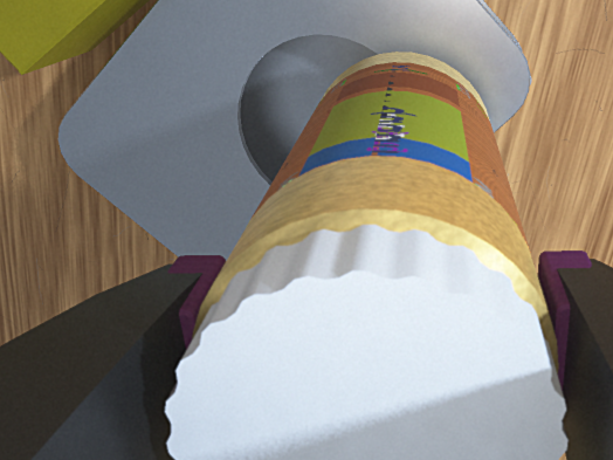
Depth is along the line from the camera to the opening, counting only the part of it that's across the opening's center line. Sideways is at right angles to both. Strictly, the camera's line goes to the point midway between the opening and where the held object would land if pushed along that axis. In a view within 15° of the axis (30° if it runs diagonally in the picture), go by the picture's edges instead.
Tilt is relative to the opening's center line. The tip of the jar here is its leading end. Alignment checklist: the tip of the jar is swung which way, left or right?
left

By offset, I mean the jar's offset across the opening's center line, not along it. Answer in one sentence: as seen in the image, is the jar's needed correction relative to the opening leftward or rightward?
Its needed correction is leftward.
